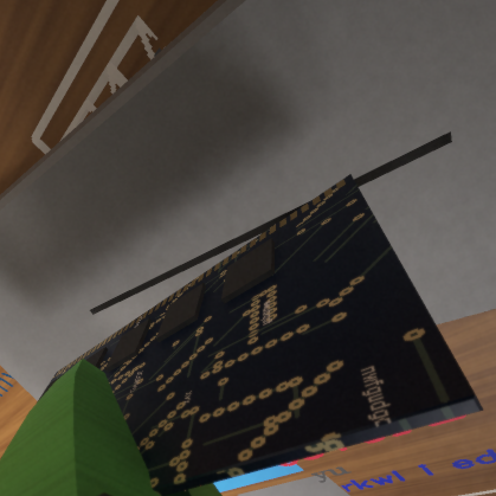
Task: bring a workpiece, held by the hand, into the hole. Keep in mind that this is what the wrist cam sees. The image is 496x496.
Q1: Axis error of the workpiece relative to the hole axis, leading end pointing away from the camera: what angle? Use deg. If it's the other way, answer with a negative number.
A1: 10
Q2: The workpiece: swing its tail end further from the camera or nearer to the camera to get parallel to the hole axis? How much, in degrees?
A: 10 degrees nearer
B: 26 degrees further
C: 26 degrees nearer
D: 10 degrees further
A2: D
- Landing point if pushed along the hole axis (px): (170, 272)
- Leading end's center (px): (164, 303)
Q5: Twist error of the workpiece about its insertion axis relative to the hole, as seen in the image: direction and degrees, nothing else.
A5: counterclockwise 9°
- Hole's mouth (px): (222, 248)
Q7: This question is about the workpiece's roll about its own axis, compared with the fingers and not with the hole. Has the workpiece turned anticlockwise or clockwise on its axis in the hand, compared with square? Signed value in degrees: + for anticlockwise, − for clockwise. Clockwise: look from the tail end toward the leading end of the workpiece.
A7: -1
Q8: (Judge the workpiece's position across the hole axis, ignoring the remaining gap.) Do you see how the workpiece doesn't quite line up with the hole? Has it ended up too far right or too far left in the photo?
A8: It's ended up too far left.
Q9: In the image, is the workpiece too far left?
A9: Yes
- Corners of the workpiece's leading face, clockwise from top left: (60, 369), (338, 181), (342, 189), (63, 372)
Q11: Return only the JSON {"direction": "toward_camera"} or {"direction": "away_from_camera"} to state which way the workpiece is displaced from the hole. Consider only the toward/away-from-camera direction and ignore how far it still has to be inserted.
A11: {"direction": "away_from_camera"}
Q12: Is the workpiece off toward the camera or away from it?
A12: away
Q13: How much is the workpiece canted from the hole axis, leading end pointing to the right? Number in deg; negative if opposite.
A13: 4
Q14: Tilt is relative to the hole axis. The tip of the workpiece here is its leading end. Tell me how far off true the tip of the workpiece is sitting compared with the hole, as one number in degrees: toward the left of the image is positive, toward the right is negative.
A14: -4°
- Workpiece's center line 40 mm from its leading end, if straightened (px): (136, 431)
